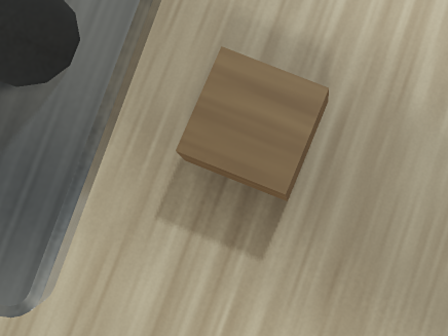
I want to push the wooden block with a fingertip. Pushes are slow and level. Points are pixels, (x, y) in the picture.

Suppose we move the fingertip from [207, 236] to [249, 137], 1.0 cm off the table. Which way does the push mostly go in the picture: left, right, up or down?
up

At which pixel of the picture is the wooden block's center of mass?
[255, 125]

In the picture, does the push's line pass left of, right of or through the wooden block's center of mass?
Through it

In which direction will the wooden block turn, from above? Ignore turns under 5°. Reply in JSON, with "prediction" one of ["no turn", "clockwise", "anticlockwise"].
{"prediction": "no turn"}
